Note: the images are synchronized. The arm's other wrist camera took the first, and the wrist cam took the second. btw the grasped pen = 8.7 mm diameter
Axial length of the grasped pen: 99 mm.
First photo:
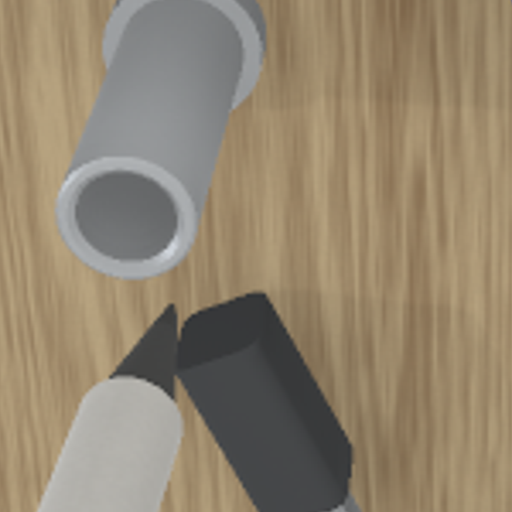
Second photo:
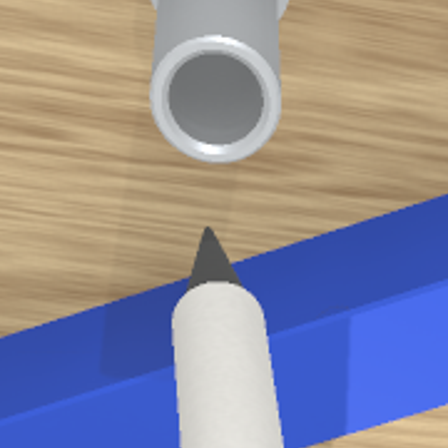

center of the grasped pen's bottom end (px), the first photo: (171, 308)
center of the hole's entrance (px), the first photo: (124, 221)
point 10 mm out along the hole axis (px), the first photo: (106, 276)
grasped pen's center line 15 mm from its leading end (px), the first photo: (139, 397)
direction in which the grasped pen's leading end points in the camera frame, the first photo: [0.24, -0.47, 0.85]
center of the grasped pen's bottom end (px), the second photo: (208, 230)
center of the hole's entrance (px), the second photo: (215, 102)
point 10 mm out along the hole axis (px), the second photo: (214, 144)
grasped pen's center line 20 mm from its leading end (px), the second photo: (219, 330)
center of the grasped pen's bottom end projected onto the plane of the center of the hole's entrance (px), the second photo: (209, 164)
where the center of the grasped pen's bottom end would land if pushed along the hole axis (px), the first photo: (196, 221)

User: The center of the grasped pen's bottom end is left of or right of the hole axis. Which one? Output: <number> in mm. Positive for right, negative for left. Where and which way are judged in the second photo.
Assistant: -0.5

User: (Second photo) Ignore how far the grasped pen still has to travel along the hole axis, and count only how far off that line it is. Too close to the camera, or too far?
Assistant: Too far.

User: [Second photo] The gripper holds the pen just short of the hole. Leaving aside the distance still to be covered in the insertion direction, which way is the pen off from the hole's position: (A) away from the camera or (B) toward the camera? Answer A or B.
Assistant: A

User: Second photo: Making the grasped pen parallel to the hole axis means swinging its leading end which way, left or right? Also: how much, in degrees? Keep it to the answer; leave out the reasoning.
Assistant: 4° right

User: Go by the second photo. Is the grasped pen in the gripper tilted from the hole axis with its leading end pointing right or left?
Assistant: left

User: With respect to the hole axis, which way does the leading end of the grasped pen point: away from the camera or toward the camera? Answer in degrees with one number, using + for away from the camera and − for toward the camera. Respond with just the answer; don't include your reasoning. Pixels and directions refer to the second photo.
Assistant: 1

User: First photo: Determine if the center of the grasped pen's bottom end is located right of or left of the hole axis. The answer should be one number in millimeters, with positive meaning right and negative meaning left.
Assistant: 6.5
